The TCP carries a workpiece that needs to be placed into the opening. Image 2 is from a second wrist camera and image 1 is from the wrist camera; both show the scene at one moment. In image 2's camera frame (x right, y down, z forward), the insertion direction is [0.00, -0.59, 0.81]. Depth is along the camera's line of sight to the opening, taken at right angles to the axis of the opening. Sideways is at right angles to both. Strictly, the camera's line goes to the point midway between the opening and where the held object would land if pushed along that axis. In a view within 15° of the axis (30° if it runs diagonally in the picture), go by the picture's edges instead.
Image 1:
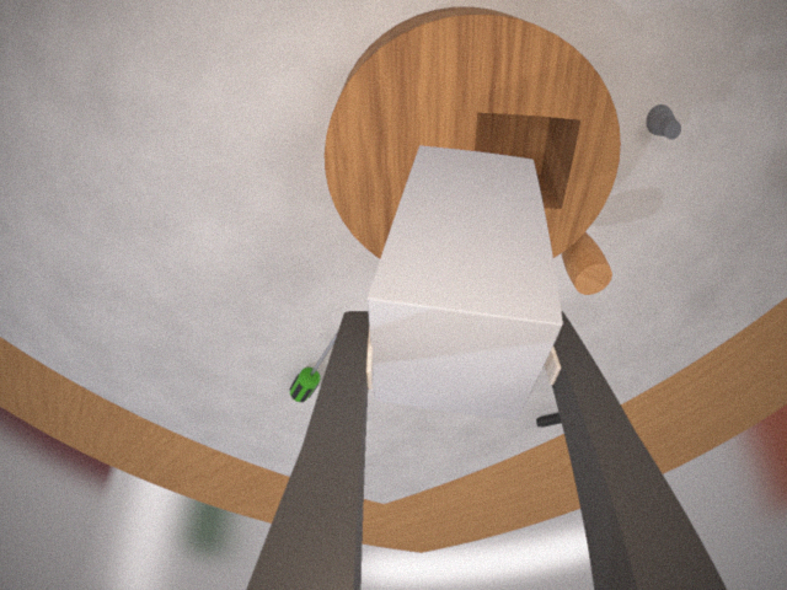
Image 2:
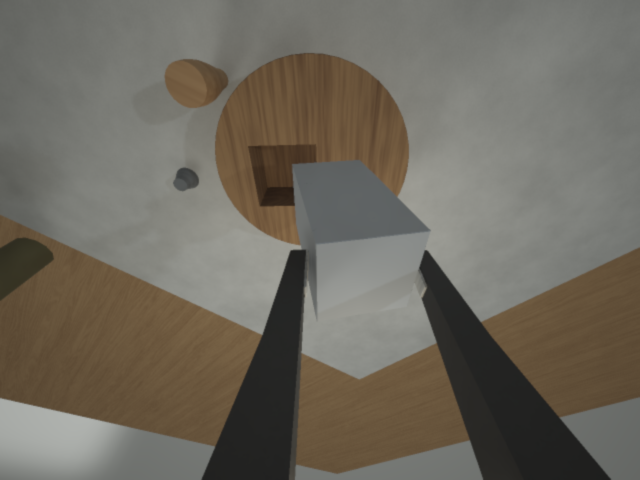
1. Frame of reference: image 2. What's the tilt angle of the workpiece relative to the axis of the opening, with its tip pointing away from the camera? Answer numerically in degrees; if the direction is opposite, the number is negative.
+2
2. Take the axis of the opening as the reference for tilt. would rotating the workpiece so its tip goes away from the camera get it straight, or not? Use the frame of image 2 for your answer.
no
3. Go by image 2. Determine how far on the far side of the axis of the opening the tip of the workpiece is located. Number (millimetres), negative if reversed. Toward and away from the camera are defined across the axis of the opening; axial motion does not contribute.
-7
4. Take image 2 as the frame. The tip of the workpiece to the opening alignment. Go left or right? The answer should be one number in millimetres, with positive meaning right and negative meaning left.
-30
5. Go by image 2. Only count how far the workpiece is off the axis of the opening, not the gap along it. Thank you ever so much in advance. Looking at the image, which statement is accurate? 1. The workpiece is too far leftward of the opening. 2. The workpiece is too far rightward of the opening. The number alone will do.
2
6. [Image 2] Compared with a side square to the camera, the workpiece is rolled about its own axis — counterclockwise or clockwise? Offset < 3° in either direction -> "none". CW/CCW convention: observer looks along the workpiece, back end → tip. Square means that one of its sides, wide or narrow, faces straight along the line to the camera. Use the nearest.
Clockwise
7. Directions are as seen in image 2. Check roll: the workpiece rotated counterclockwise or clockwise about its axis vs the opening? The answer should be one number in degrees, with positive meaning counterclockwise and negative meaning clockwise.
-1
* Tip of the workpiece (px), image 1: (470, 199)
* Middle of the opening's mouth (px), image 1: (524, 163)
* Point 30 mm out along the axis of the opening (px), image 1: (543, 196)
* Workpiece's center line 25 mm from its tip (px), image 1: (468, 235)
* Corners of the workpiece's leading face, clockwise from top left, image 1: (419, 145), (533, 159), (514, 248), (416, 236)
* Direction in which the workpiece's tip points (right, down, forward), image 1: [0.19, -0.69, 0.70]
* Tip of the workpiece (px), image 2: (326, 193)
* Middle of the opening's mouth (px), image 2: (285, 177)
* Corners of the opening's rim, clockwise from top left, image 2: (247, 146), (316, 144), (318, 205), (259, 206)
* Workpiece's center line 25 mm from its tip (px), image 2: (334, 211)
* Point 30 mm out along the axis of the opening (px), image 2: (280, 195)
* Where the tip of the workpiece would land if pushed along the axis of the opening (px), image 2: (325, 175)
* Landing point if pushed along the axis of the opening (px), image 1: (460, 164)
